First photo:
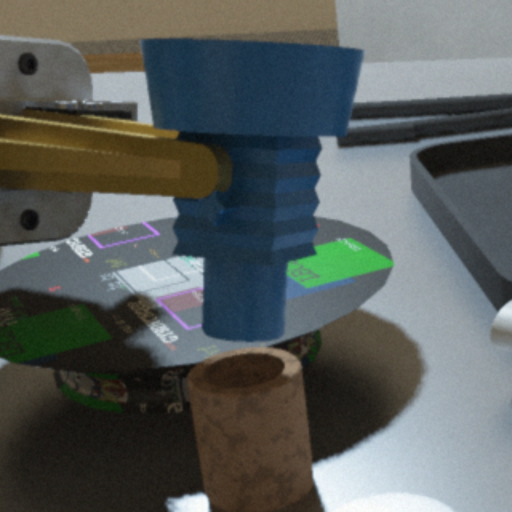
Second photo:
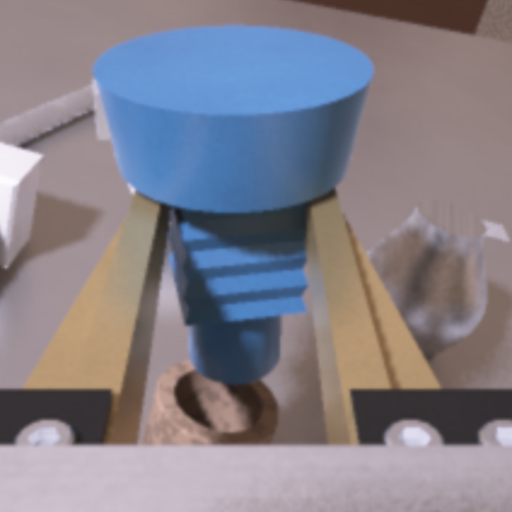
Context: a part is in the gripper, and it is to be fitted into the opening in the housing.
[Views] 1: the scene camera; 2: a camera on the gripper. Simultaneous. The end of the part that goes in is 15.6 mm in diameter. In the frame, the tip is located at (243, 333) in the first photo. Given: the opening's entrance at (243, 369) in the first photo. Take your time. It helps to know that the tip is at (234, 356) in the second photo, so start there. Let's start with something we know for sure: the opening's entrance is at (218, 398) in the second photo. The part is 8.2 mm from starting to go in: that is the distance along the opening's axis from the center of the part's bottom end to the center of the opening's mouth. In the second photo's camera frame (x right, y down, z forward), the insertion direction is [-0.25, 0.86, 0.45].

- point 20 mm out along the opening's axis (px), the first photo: (230, 272)
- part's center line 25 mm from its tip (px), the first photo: (247, 199)
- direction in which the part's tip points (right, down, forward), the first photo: [-0.04, 0.97, 0.24]
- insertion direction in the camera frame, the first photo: [0.11, 0.90, 0.42]
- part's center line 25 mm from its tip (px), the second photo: (234, 229)
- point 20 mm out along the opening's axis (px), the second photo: (247, 306)
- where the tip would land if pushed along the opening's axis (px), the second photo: (223, 392)
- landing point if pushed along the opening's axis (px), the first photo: (248, 373)
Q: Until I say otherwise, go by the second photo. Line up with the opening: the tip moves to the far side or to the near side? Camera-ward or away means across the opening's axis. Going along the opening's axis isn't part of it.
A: near side
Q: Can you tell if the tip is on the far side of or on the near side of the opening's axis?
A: far side
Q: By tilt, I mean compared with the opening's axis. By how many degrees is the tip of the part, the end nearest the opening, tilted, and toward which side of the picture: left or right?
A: 14.0° to the right
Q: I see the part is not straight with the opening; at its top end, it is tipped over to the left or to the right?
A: It is tipped to the left.
